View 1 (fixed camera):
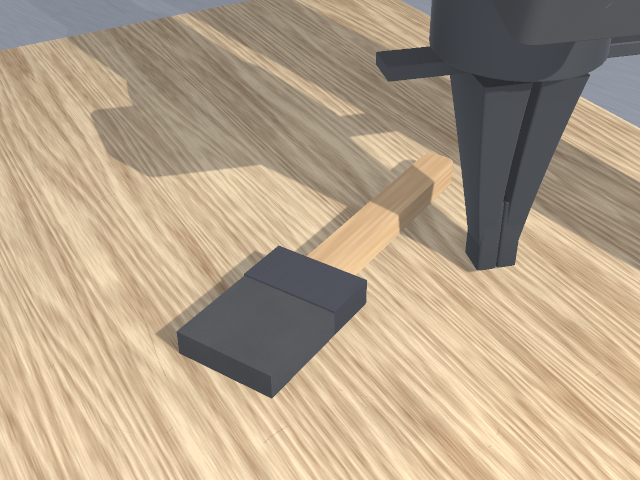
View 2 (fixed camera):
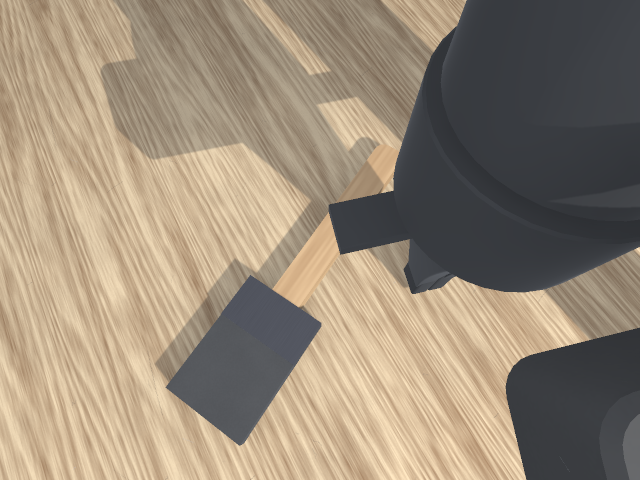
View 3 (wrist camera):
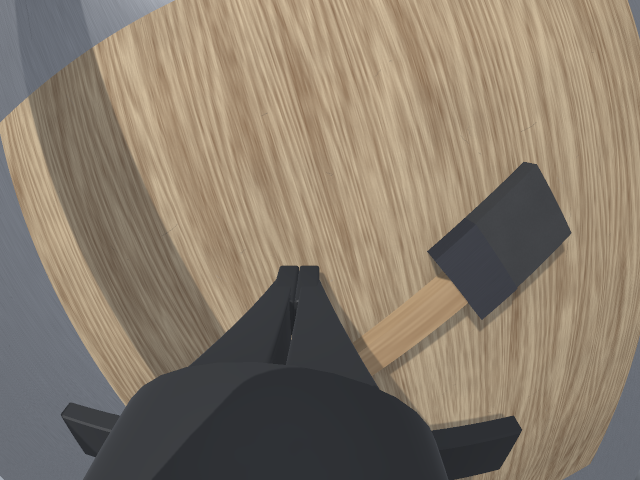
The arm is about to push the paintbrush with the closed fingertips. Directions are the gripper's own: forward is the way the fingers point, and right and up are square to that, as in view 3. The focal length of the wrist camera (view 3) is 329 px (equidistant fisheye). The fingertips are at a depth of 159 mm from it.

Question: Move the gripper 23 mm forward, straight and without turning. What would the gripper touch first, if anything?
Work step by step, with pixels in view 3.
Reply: Path of the gripper's tip: (299, 280) to (302, 263)
Height above the table: 4 mm to -19 mm
After 4 mm, a finger hits the table at (317, 263).
Answer: The table
